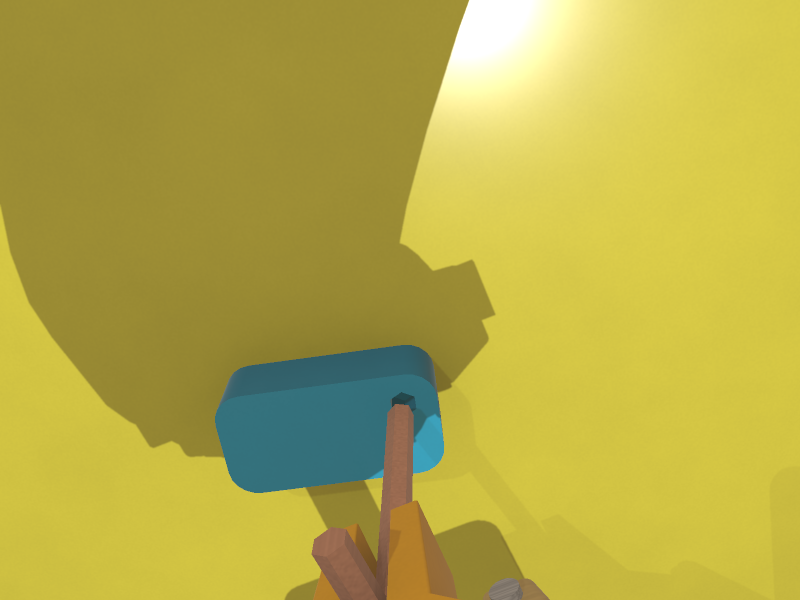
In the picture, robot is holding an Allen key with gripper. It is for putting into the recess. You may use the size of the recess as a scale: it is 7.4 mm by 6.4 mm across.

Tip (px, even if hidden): [400, 413]
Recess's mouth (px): [403, 404]
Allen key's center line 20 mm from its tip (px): [398, 461]
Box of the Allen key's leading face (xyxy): [390, 404, 411, 421]
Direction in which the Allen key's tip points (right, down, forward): [0.03, -0.43, 0.90]
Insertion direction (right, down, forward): [-0.01, -0.39, 0.92]
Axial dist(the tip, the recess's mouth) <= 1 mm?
No
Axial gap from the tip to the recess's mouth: 4 mm
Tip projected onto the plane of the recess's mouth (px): [400, 404]
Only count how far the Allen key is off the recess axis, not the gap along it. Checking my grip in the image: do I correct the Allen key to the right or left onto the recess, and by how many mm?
Right, 1 mm
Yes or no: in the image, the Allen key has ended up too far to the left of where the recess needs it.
Yes
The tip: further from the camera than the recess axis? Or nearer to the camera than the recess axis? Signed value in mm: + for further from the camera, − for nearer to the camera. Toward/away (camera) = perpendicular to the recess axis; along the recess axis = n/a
0
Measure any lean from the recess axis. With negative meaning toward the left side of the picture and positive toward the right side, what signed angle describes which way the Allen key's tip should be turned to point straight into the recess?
-2°
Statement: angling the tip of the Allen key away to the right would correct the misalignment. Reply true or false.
false
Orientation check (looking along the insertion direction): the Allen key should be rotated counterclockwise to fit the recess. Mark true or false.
False
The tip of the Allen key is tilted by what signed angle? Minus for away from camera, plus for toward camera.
+2°
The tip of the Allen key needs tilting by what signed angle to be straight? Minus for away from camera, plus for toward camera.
-2°
